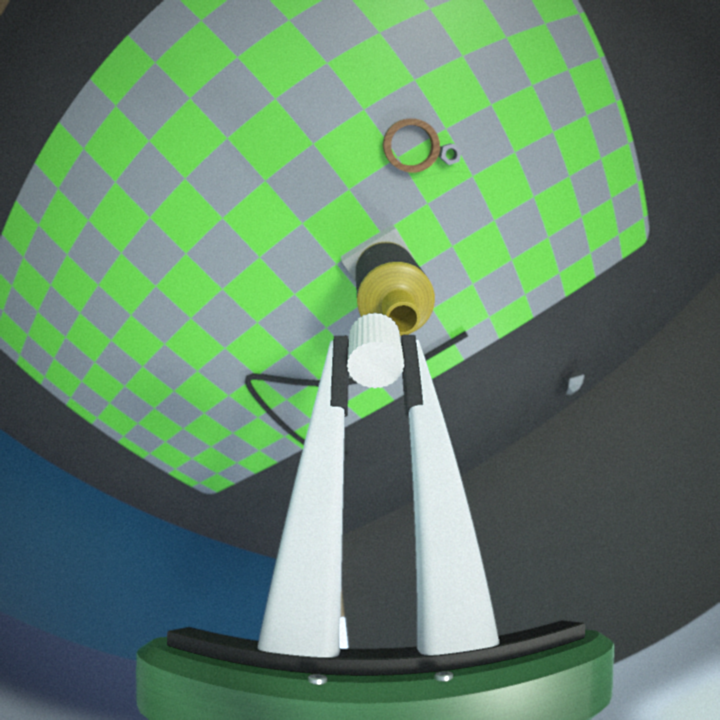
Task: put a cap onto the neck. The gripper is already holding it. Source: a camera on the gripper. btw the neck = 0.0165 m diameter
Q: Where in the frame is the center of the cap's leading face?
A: (374, 335)
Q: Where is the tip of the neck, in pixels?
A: (402, 318)
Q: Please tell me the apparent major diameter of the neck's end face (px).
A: 36 px
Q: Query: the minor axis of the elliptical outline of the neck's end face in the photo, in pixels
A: 32 px
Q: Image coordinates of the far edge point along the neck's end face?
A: (406, 334)
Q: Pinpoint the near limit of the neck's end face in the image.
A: (399, 302)
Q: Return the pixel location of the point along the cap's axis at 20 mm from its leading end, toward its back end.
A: (375, 361)
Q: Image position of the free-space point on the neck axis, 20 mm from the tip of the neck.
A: (409, 338)
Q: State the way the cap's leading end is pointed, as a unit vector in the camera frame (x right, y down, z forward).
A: [0.03, -0.57, 0.82]
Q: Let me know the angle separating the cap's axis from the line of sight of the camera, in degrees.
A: 31 deg
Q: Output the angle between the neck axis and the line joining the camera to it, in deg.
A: 25 deg
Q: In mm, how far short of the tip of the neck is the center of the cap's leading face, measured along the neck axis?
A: 7.2 mm
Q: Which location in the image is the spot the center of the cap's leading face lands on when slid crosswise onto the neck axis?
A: (405, 325)
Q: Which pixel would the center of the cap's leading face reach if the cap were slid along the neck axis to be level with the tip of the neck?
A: (373, 328)
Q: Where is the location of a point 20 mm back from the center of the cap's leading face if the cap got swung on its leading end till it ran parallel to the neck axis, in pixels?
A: (377, 357)
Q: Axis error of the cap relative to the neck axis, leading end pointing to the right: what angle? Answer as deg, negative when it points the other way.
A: 3
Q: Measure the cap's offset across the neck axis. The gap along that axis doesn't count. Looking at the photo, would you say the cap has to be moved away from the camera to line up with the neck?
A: No
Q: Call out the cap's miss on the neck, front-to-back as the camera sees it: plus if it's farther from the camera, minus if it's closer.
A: +1.3 mm
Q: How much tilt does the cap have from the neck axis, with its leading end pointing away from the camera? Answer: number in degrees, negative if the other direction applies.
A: -4
